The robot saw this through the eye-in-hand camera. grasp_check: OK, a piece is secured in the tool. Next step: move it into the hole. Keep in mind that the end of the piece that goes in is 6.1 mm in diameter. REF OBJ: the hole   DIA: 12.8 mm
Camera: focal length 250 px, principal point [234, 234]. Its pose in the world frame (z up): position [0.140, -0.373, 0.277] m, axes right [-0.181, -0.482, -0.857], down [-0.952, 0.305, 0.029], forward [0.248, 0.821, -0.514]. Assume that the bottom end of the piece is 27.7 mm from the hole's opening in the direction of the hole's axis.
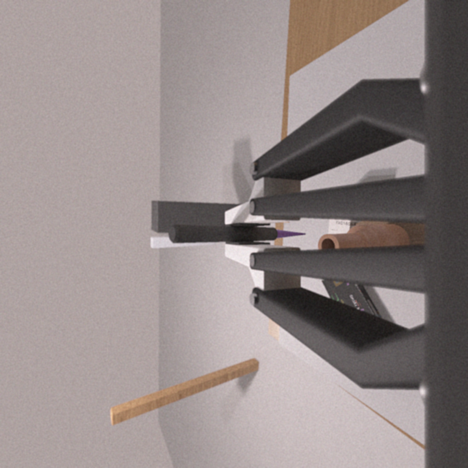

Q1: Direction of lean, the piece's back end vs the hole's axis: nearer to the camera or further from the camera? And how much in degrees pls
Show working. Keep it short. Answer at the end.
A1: Tip at [305, 234]
50 mm back along its center line: [256, 234]
If it were straight, that would be at [246, 236]
The difference has a component of 9.2 px nearer to the camera
At about 0.97 px/mm, that's 9.2 / 0.97 = 9.5 mm
Its back end leans asin(9.5 / 50) = 11° that way, so its tip points further from the camera
So: Nearer, 11°

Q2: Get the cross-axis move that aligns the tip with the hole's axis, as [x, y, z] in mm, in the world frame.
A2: [-9.0, 6.0, 0.0]

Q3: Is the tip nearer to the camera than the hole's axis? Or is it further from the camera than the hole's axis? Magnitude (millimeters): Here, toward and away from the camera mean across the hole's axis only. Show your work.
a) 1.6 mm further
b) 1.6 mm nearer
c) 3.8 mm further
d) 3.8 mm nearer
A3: Tip at [305, 234], hole at [327, 246]
Gap along the axis ≈ 27.7 mm
Pushed straight in, it lands at [330, 232]
Its miss has a component of 4.1 px nearer to the camera
Scale that way ≈ 1.09 px/mm
Offset = 4.1 / 1.09 = 3.8 mm
So: d

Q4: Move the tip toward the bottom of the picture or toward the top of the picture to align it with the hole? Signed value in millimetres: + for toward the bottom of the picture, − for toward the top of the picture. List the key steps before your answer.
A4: Tip at [305, 234], hole at [327, 246]
Gap along the axis ≈ 27.7 mm
Pushed straight in, it lands at [330, 232]
Its miss has a component of 13.3 px toward the top of the picture
Scale that way ≈ 1.3 px/mm
Offset = 13.3 / 1.3 = 10.2 mm
So: 10.2

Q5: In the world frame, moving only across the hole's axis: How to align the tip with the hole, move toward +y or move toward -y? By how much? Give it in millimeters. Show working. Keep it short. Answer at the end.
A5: Move toward the bottom of the picture ≈ 10.2 mm, along [-0.97, 0.24, 0.00]
Move further from the camera ≈ 3.7 mm, along [0.24, 0.97, 0.00]
y: 10.2 × 0.24 + 3.7 × 0.97 = 6.0 mm
So: +y, 6.0 mm

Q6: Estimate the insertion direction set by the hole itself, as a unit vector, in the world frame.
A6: [0.00, 0.00, -1.00]

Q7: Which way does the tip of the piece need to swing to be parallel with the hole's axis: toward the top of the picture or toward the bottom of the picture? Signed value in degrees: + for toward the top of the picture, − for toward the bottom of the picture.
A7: 1

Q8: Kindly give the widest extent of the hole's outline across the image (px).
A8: 17 px

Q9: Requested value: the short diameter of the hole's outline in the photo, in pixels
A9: 14 px

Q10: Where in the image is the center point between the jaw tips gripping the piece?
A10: [239, 233]

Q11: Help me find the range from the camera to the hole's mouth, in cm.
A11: 20.8 cm

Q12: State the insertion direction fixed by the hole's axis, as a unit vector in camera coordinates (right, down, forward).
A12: [0.86, -0.03, 0.51]

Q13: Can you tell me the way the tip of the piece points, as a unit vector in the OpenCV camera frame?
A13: [0.75, 0.00, 0.67]

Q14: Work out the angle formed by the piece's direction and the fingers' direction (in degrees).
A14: 69°

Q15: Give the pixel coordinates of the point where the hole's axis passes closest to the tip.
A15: [302, 248]
